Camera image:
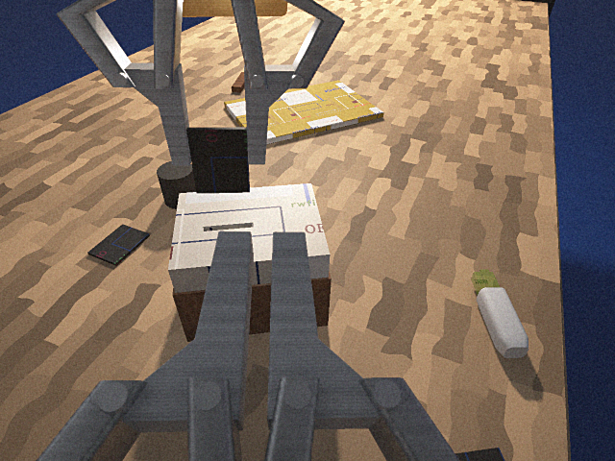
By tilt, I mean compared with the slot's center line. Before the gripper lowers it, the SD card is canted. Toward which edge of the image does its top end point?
Right

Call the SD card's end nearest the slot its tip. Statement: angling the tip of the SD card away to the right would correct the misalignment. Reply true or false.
true

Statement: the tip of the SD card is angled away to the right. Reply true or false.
false

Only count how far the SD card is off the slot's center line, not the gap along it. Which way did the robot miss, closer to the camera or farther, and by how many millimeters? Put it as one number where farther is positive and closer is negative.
-6 mm

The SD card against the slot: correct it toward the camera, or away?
away
